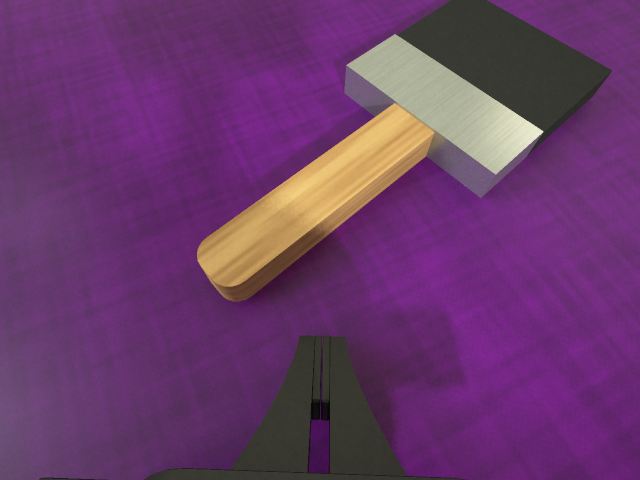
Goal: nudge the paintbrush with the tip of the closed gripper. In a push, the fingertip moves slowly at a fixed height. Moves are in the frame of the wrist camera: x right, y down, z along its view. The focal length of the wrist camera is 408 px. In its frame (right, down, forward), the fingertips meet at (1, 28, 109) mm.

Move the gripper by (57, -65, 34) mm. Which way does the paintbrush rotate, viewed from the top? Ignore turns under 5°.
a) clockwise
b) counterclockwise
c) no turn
b
